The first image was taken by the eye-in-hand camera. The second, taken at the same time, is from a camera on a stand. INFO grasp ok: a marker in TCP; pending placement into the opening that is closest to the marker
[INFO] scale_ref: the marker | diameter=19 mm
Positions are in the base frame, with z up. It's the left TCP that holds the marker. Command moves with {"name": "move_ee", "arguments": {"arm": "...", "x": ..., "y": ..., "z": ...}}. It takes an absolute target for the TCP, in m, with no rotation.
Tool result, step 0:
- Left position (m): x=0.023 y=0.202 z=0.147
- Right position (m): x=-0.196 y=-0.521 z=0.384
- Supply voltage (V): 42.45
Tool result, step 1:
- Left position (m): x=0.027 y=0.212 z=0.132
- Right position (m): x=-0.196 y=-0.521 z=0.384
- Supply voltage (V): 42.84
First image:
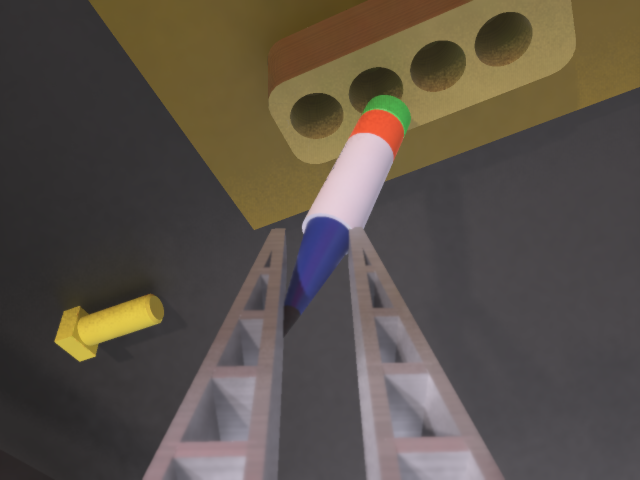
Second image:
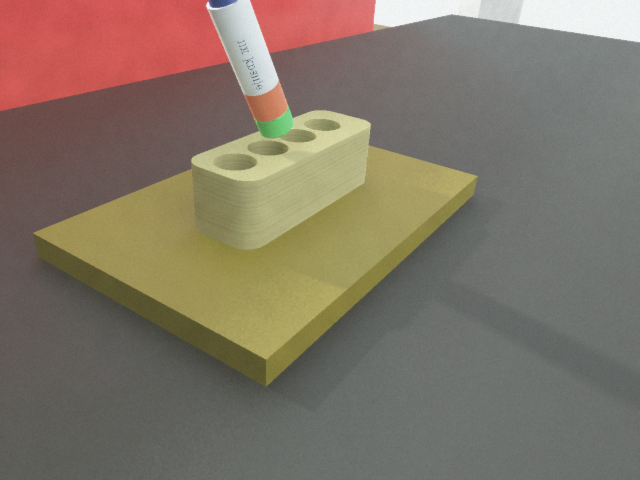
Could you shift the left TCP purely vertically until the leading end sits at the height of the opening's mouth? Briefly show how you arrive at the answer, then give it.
Now at x=0.027 y=0.212 z=0.132
Move by x=0.000 y=0.000 z=-0.012
x: 0.027 + 0.000 = 0.027
y: 0.212 + 0.000 = 0.212
z: 0.132 - 0.012 = 0.120
Answer: {"name": "move_ee", "arguments": {"arm": "left", "x": 0.027, "y": 0.212, "z": 0.120}}
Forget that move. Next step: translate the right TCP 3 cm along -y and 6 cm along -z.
{"name": "move_ee", "arguments": {"arm": "right", "x": -0.196, "y": -0.551, "z": 0.324}}
